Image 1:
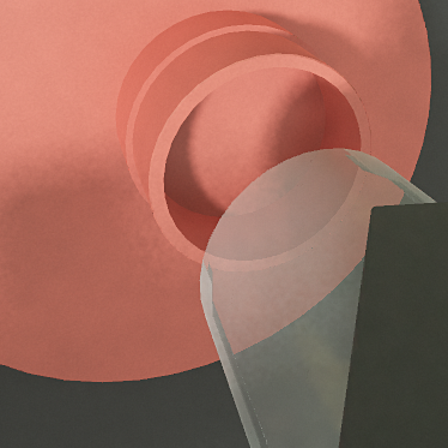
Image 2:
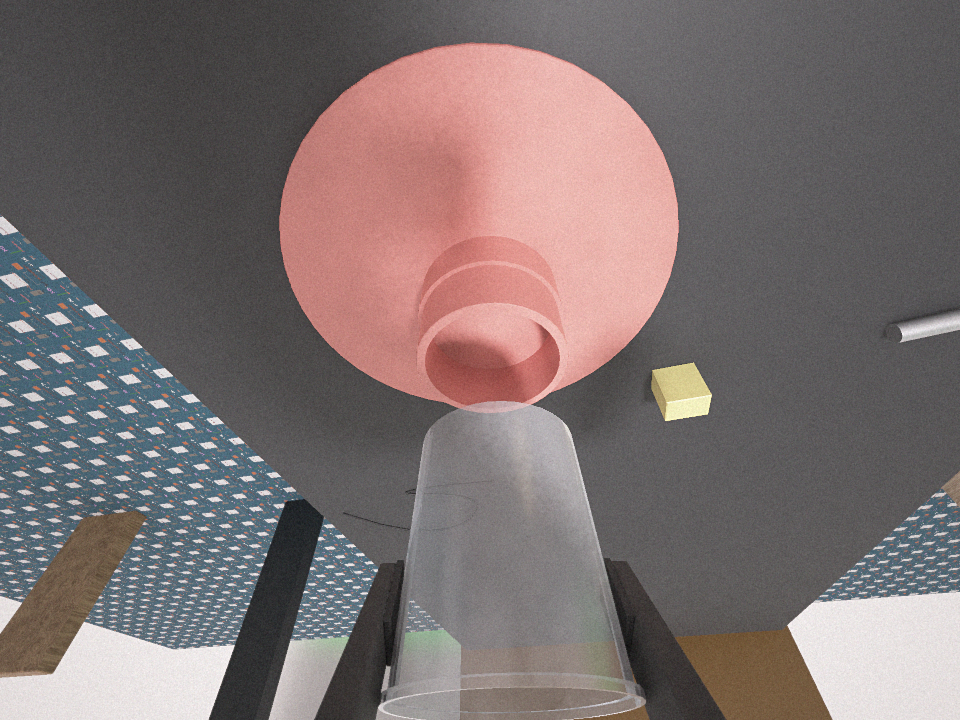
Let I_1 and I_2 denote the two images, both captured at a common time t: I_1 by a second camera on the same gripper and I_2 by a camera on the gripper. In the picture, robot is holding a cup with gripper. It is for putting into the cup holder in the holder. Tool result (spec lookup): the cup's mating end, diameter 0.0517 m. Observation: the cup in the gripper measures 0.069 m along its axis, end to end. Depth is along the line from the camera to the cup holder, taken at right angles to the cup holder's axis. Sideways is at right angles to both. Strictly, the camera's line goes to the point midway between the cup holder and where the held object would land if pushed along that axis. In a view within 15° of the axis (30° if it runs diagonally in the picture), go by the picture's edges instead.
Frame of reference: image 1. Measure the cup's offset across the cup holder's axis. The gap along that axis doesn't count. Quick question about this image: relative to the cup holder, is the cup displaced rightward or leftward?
It's displaced leftward.
